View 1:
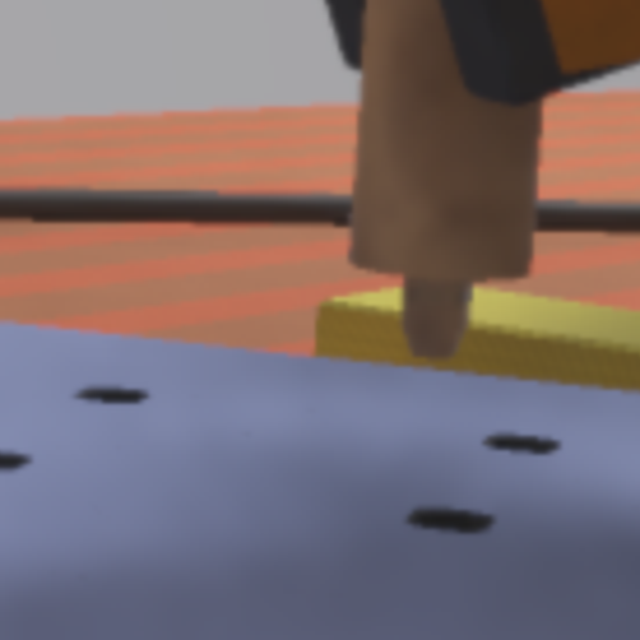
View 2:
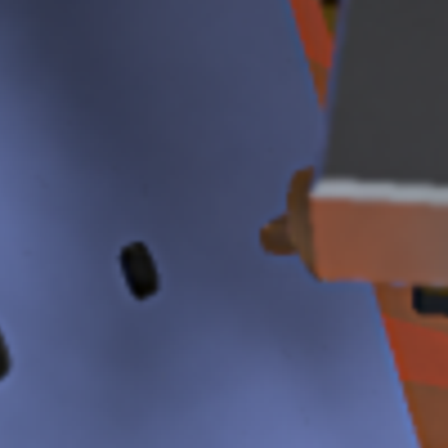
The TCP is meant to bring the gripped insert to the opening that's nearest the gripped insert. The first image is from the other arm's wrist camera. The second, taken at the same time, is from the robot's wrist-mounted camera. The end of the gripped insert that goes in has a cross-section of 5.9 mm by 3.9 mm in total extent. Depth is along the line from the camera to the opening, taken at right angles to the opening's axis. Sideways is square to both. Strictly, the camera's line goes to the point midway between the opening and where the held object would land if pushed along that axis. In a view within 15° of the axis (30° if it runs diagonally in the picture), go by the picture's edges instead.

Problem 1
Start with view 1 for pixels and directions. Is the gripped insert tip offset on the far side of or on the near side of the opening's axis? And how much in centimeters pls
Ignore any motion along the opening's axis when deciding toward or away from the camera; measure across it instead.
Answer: Near side, 0.6 cm
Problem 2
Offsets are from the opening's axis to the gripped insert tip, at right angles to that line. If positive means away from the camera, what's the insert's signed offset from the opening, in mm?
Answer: -6 mm
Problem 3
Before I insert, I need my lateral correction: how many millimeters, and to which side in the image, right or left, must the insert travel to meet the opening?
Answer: 2 mm, right
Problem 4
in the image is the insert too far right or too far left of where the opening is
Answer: too far left
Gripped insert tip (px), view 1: (433, 354)
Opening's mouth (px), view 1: (450, 519)
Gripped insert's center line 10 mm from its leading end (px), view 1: (444, 197)
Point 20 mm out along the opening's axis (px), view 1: (472, 216)
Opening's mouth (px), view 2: (139, 271)
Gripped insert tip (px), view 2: (266, 239)
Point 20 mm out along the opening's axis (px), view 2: (316, 224)
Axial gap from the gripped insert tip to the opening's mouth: 1.2 cm
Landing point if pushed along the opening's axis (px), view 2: (168, 265)
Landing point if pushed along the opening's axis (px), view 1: (420, 537)
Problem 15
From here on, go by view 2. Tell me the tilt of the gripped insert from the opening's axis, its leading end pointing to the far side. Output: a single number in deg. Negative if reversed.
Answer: 0
